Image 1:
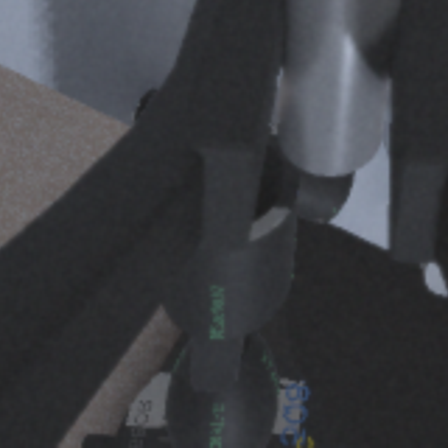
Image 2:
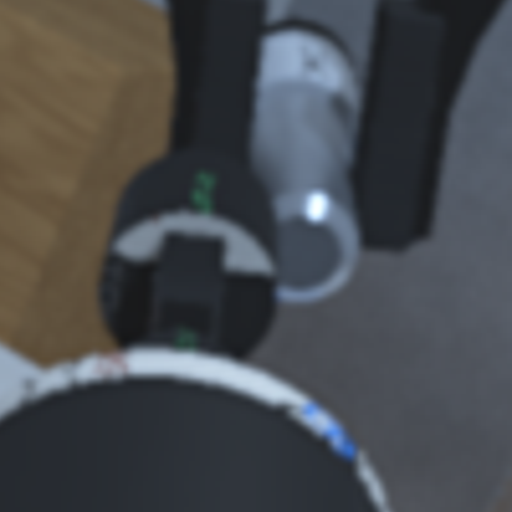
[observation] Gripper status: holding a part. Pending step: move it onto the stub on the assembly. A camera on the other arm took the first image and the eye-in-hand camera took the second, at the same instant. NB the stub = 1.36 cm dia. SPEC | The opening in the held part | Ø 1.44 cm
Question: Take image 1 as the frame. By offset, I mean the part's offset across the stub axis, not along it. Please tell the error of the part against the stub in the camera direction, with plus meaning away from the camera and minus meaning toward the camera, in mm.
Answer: -2.8 mm
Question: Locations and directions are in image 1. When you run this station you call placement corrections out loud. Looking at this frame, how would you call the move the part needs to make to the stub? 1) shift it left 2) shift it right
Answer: 2
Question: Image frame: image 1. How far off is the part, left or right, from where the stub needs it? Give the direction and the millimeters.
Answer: 12.6 mm left
